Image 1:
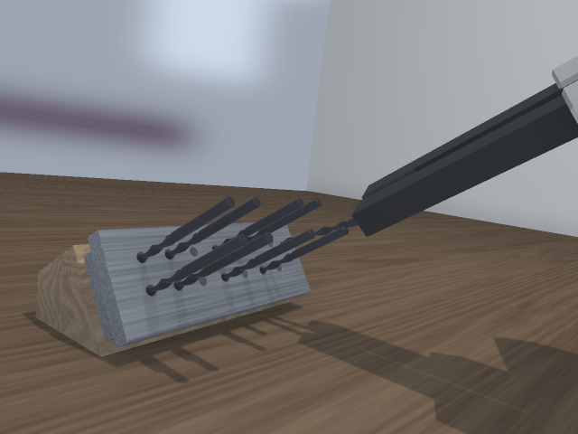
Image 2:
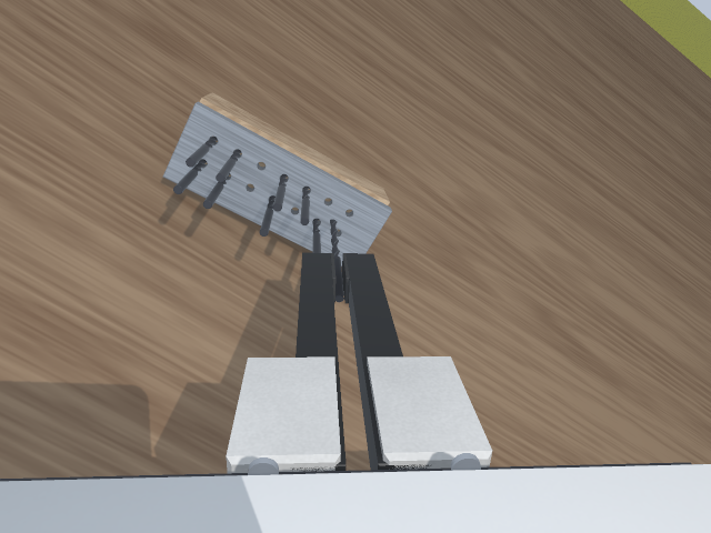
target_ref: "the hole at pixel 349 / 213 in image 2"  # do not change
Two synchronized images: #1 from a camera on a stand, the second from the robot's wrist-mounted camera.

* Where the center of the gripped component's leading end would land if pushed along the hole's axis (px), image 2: (332, 213)
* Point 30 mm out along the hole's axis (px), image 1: (322, 216)
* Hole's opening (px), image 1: (270, 243)
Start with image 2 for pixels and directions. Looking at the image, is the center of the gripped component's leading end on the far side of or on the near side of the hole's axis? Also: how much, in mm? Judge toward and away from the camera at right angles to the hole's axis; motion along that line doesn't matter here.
Near side, 1.1 mm
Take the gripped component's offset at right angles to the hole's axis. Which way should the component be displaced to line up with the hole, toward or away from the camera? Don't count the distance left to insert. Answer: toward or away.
away
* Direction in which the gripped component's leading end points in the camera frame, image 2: [-0.07, -0.54, 0.84]
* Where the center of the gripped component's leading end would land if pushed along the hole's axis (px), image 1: (264, 252)
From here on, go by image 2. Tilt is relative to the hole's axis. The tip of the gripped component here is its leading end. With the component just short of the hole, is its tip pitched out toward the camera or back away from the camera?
Out toward the camera
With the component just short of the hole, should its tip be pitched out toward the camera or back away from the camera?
Back away from the camera
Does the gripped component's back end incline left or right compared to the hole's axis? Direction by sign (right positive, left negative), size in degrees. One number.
-1
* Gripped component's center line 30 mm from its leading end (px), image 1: (344, 224)
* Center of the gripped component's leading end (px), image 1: (281, 243)
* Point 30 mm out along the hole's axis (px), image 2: (354, 235)
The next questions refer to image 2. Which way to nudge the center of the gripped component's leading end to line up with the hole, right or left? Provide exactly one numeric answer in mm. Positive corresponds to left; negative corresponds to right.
-7.7
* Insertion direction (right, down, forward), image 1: [-0.74, 0.40, 0.55]
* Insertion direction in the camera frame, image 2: [-0.07, -0.41, 0.91]
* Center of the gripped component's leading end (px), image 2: (333, 220)
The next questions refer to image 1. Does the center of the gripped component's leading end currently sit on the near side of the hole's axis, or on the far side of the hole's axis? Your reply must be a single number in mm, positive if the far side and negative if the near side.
-7.4
